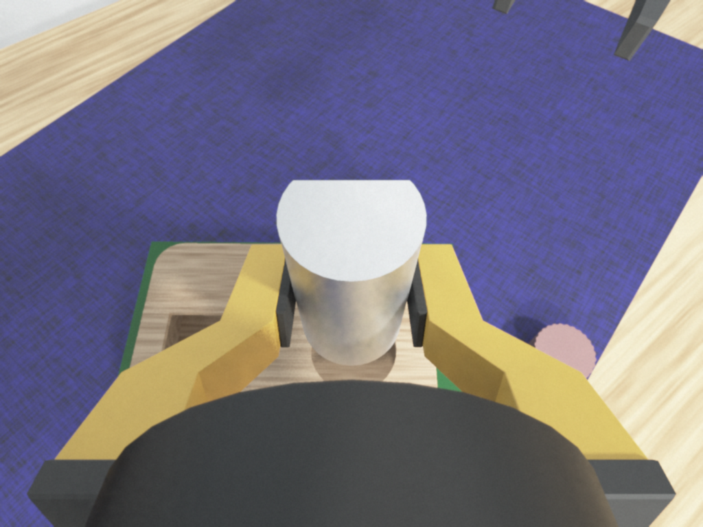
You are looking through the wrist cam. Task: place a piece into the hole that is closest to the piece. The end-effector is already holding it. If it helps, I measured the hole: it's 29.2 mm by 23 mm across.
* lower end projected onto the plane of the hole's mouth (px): [351, 345]
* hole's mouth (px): [353, 348]
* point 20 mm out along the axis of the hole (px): [353, 327]
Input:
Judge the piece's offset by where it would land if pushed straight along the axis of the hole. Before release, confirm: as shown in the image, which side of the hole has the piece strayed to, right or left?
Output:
Left
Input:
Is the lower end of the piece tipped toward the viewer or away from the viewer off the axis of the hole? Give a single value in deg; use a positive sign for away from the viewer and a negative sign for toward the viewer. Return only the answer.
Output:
0
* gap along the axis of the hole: 25.8 mm
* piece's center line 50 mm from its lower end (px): [351, 222]
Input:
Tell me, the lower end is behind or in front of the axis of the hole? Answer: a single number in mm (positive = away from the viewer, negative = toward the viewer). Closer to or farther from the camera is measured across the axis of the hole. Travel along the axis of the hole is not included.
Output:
1.1
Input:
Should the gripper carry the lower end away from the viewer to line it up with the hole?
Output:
no
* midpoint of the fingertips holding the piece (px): [351, 262]
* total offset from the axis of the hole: 1.3 mm
